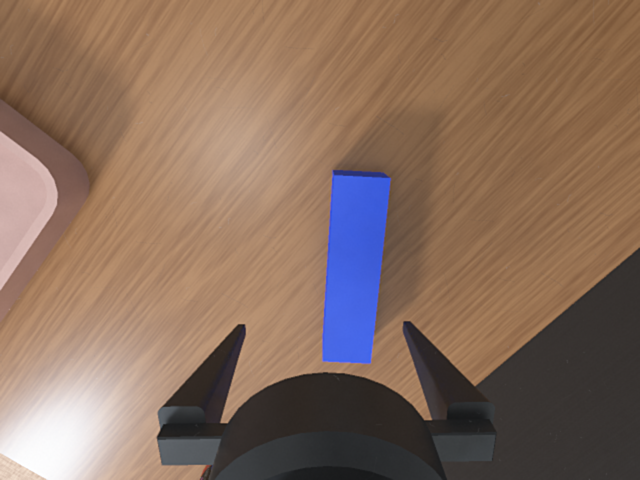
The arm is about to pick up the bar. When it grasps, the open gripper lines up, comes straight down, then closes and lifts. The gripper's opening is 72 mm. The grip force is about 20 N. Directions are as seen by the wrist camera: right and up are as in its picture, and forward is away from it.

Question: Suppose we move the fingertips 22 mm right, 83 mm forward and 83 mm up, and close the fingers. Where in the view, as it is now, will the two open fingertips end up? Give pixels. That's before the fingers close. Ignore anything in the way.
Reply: (302, 178) and (408, 176)

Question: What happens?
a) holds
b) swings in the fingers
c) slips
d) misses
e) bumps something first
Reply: a

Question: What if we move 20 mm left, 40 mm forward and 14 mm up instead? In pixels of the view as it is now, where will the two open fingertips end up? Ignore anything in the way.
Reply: (223, 287) and (350, 285)

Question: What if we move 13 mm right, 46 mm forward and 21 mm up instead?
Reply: (283, 275) and (407, 272)

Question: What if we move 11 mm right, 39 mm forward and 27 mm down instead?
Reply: (278, 361) and (407, 358)

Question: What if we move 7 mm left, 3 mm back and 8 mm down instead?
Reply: (228, 347) and (387, 344)
